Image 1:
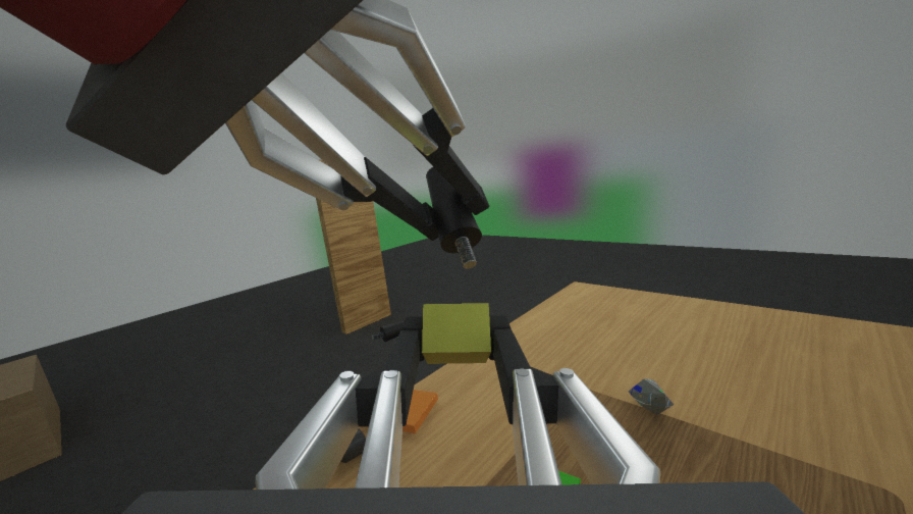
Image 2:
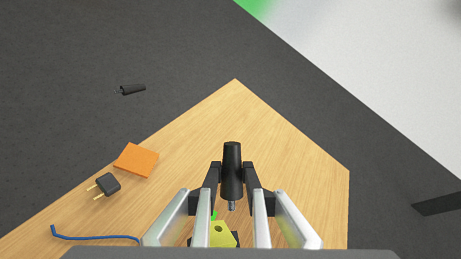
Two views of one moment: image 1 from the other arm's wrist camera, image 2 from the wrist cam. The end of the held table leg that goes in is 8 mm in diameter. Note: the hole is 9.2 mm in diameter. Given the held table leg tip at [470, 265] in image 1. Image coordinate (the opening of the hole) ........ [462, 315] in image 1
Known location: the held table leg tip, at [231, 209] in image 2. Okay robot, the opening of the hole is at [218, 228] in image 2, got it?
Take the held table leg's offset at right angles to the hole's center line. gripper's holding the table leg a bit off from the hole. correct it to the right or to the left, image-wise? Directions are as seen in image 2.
to the left
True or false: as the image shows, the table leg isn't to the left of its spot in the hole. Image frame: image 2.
True
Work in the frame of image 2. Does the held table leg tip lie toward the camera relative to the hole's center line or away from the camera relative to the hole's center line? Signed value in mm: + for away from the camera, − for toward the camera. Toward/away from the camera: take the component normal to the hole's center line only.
-1
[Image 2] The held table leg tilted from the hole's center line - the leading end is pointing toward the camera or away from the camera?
Away
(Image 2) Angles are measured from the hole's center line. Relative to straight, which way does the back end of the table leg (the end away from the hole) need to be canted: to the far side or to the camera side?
Far side
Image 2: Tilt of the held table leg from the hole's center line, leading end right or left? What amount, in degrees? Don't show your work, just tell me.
Right, 16.3°
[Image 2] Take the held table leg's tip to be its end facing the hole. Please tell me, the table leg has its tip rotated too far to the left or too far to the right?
Too far to the right.
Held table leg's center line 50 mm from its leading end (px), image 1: [446, 196]
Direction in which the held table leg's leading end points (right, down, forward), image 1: [0.27, 0.82, -0.50]
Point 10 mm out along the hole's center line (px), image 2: [221, 220]
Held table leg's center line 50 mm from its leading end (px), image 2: [231, 162]
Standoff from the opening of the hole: 26 mm
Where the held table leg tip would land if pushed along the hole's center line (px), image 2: [224, 231]
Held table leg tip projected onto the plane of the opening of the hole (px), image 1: [471, 312]
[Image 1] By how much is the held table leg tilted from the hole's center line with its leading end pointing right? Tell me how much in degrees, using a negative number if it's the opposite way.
15.1
